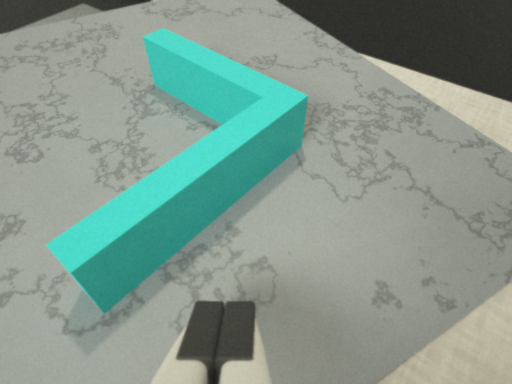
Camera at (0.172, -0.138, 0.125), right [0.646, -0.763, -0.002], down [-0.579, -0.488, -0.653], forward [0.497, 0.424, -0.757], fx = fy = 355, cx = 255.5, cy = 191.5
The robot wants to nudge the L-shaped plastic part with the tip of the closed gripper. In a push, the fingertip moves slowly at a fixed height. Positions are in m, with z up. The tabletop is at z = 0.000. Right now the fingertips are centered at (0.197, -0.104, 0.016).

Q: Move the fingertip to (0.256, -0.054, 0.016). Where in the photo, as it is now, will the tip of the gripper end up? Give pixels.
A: (236, 151)

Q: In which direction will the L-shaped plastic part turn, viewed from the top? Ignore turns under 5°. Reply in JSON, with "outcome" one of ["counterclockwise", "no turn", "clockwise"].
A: {"outcome": "no turn"}
